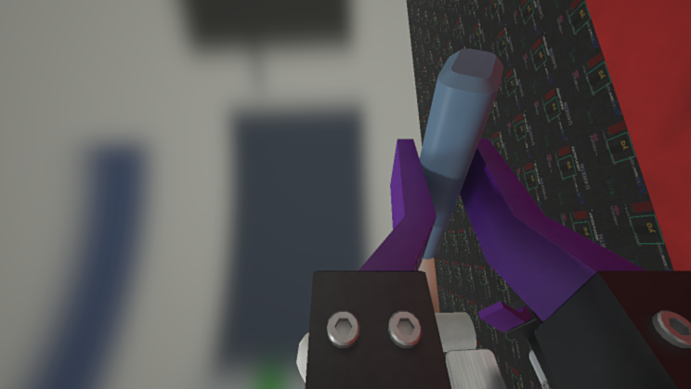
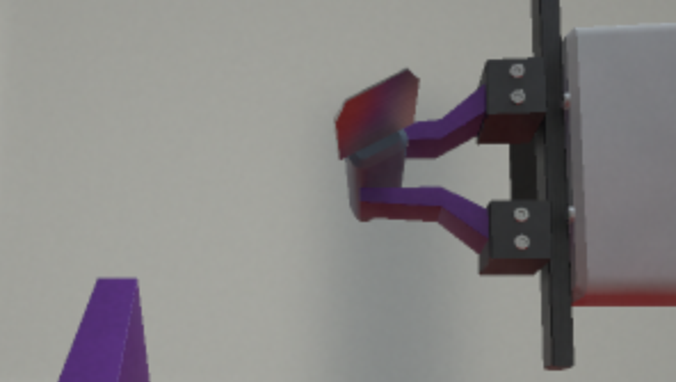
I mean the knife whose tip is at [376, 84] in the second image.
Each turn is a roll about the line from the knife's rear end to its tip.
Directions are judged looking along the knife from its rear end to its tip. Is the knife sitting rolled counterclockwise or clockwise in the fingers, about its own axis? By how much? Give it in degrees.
clockwise, 27 degrees

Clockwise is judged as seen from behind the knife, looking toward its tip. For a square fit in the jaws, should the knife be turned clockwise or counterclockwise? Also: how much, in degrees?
counterclockwise, 27 degrees

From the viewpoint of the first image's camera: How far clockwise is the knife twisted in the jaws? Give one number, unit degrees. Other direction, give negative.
27

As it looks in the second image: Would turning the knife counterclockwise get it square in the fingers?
no
